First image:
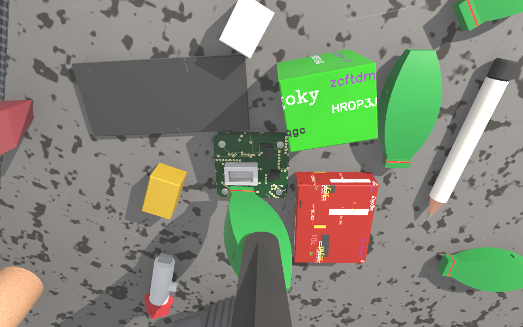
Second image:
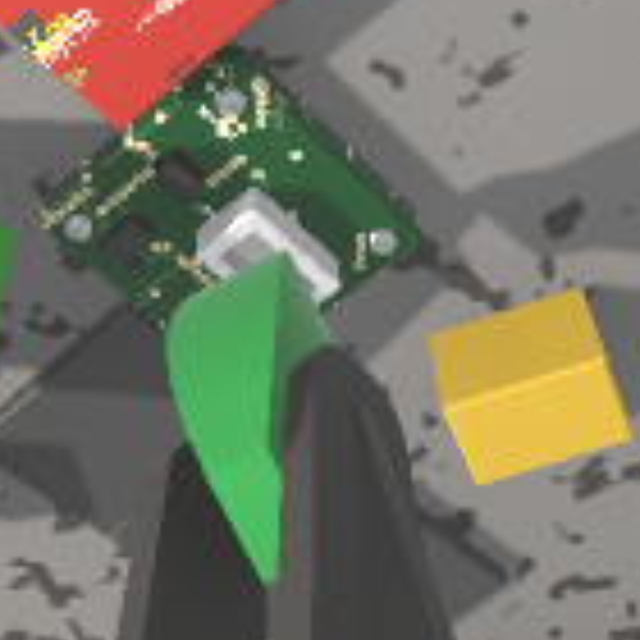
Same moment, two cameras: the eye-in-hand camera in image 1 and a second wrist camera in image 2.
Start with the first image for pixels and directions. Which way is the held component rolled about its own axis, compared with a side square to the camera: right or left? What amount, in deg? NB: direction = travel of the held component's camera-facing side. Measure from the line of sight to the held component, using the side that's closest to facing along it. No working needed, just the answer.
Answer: Right, 28 degrees
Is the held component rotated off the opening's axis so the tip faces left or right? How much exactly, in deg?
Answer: Left, 19 degrees
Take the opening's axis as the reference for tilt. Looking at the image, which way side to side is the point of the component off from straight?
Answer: Left
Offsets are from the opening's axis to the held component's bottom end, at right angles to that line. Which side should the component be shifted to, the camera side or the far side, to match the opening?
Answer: The camera side, 3.9 mm.
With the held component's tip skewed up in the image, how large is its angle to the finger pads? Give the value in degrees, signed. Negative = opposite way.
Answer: +11
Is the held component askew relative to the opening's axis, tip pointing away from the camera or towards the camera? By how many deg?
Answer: Towards, 8 degrees
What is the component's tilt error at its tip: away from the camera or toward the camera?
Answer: The tip is off by 8° toward the camera.
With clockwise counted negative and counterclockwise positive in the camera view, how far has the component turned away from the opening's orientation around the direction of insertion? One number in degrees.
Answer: -15°
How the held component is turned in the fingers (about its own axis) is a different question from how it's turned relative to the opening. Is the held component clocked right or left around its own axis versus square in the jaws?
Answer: Right
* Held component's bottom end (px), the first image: [239, 190]
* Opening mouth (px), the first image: [241, 176]
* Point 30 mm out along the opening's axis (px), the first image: [236, 203]
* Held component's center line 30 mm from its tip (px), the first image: [252, 228]
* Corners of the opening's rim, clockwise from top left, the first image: [228, 171], [253, 171], [253, 182], [229, 181]
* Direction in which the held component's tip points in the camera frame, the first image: [-0.27, -0.58, 0.77]
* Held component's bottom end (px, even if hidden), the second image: [288, 299]
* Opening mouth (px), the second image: [268, 272]
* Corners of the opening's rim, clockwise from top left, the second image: [217, 257], [253, 229], [318, 287], [283, 313]
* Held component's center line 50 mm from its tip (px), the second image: [273, 442]
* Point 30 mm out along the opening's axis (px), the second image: [272, 407]
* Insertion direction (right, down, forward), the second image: [-0.02, -0.46, 0.89]
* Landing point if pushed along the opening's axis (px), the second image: [287, 258]
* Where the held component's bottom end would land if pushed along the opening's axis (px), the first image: [241, 182]
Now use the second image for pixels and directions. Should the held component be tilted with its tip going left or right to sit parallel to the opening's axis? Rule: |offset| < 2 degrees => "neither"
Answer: Left
